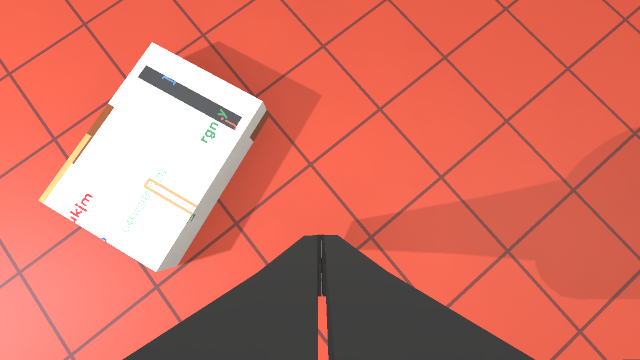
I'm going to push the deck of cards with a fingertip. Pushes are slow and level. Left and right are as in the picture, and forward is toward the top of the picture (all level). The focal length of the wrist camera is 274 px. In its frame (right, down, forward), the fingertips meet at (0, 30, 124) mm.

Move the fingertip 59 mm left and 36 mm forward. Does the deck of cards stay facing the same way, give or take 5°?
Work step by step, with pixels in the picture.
The push goes from (321, 246) to (195, 169).
In the picture, it goes mostly left.
The center of mass is at (164, 154).
The push's line passes through the center of mass.
Pushing left, through the center of mass, slides it with almost no turn.
Answer: Yes.

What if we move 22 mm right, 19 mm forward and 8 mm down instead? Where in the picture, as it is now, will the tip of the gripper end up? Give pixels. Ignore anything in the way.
(366, 206)

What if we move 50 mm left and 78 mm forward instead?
(219, 86)

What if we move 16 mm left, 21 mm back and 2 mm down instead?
(285, 293)

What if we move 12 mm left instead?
(293, 246)
